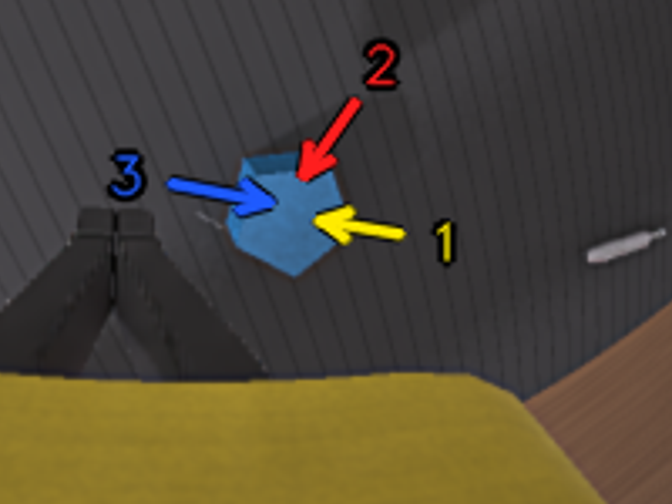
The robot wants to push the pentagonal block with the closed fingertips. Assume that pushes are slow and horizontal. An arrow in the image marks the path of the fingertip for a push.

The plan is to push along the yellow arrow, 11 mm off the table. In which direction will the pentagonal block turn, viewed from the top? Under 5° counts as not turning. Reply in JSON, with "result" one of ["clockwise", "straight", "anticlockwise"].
{"result": "straight"}
